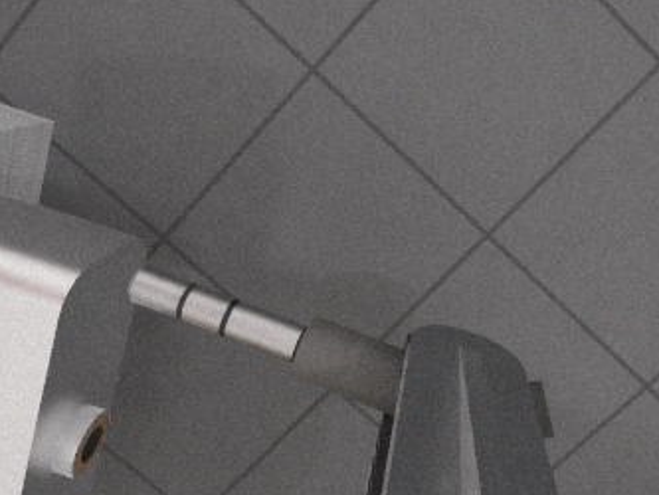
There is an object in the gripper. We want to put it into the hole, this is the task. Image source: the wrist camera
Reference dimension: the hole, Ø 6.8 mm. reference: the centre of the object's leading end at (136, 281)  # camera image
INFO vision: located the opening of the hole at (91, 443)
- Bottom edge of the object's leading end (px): (129, 294)
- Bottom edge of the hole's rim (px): (83, 463)
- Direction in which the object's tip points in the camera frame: [-0.94, -0.35, 0.04]
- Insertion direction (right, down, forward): [-0.95, -0.32, -0.04]
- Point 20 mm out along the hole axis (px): (200, 478)
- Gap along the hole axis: 1.3 mm
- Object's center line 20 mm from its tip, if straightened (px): (252, 319)
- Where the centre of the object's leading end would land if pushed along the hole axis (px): (128, 279)
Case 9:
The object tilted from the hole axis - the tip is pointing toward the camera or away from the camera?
Away
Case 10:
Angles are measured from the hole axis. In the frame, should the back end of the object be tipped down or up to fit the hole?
up
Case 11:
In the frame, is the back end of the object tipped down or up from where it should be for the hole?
down
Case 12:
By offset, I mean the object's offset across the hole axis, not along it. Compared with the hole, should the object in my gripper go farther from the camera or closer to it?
It should go farther from the camera.
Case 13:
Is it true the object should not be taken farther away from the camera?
No
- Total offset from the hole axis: 32.6 mm
